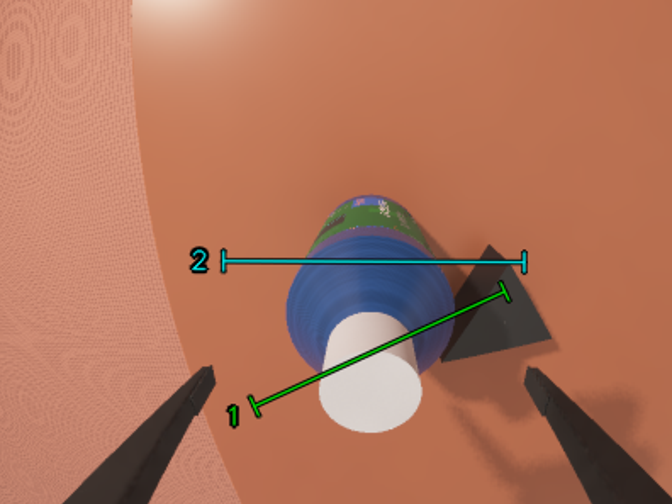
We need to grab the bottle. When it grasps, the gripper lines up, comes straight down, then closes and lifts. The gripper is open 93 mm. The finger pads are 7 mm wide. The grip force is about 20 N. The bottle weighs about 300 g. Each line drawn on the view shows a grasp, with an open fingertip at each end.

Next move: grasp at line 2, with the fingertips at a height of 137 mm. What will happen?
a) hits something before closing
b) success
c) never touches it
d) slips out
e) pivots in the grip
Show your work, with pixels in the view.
Open fingertips: [223, 261] and [524, 262]
Way in: clear.
Between the pads: nothing. They close 13 mm to the side of it.
Answer: c
